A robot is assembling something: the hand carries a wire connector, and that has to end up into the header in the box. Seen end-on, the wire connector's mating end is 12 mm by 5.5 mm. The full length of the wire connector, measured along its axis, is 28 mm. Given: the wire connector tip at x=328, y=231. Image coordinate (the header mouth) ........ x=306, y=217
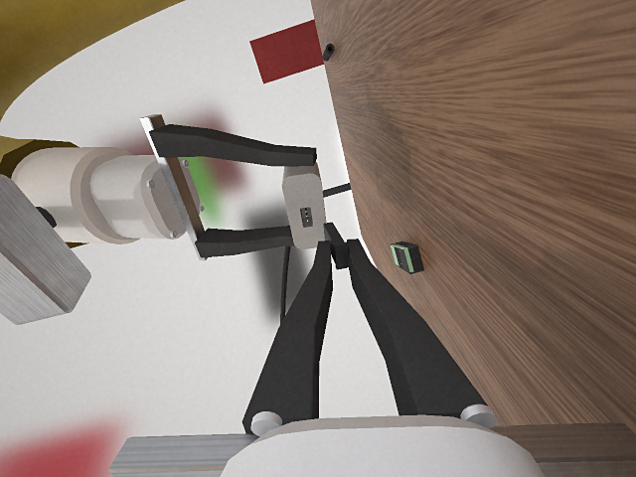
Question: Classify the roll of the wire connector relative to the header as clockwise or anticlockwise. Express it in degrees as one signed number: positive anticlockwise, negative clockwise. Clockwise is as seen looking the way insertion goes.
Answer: -2
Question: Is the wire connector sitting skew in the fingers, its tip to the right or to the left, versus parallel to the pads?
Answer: left
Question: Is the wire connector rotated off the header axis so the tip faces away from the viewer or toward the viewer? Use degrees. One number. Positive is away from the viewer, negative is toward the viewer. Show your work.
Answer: Tip at x=328, y=231
20 mm back along its center line: x=337, y=249
If it were straight, that would be at x=332, y=253
The difference has a component of 2.9 px toward the viewer
At about 1.58 px/mm, that's 2.9 / 1.58 = 1.8 mm
Its back end leans asin(1.8 / 20) = 5° that way, so its tip points away from the viewer
So: 5
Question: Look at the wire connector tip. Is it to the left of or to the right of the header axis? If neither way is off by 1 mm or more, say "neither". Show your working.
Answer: Tip at x=328, y=231, header at x=306, y=217
Gap along the axis ≈ 1.8 mm
Pushed straight in, it lands at x=328, y=230
Its miss has a component of 19.8 px to the right
Scale that way ≈ 1.77 px/mm
Offset = 19.8 / 1.77 = 11.2 mm
So: right
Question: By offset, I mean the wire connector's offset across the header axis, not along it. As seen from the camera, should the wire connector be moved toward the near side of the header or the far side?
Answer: near
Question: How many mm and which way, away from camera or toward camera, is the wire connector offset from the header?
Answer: 10.1 mm away from the camera.
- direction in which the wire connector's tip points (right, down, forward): [-0.19, -0.46, 0.87]
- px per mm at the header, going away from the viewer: 1.6
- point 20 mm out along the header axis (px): x=308, y=237
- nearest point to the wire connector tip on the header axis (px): x=306, y=219
